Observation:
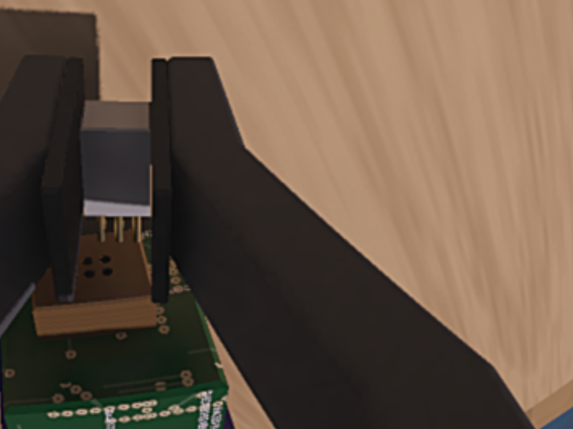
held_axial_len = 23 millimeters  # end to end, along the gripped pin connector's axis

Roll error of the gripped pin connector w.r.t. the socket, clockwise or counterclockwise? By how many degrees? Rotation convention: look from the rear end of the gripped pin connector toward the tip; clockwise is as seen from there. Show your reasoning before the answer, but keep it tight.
Across its tip, its midline runs from [99, 233] to [139, 233]
Matched to the socket, that would run from [99, 235] to [139, 231]
So it's rolled about 11° clockwise
So: clockwise, 11°

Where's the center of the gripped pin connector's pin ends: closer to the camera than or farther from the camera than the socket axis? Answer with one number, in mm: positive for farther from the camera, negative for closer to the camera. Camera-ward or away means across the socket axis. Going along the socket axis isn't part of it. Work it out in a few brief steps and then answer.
Tip at [119, 233], socket at [88, 267]
Gap along the axis ≈ 3.1 mm
Pushed straight in, it lands at [120, 247]
Its miss has a component of 17.9 px farther from the camera
Scale that way ≈ 4.9 px/mm
Offset = 17.9 / 4.9 = 3.7 mm
So: 3.7

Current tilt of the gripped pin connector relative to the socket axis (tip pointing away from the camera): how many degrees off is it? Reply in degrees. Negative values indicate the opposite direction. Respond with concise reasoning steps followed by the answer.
If it were straight, the gripped pin connector would be seen about 44° from end-on
It's seen about 42° from end-on
Its rear end leans 44 - 42 = 2° closer to the camera, so its tip points farther from the camera
So: 2

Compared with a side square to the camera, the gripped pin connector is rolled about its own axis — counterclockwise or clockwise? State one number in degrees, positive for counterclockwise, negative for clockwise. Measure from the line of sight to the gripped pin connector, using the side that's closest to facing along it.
-3
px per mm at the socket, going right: 7.1
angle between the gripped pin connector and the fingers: 88°
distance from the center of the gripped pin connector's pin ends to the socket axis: 5.9 mm
